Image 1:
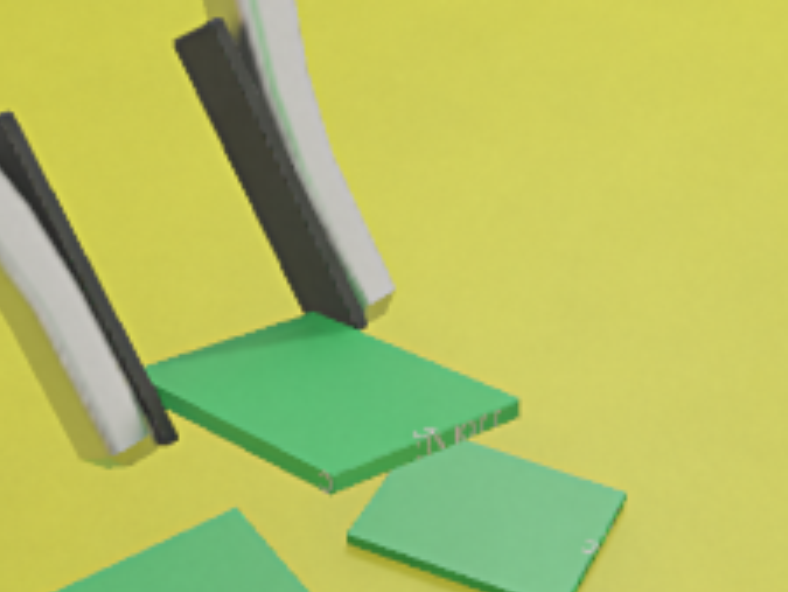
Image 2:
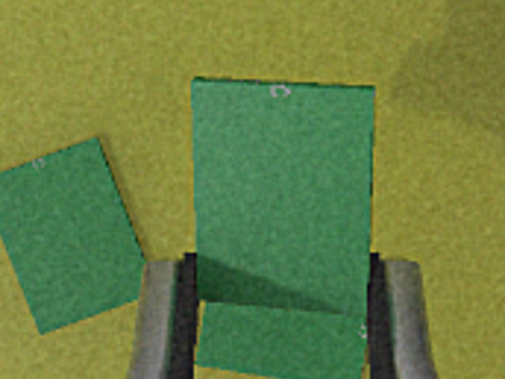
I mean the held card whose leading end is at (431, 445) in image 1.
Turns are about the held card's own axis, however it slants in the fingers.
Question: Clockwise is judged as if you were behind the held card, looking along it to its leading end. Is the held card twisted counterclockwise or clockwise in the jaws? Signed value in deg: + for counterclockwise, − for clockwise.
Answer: 12

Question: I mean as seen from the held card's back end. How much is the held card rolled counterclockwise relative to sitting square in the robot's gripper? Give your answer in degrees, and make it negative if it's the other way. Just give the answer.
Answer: 12
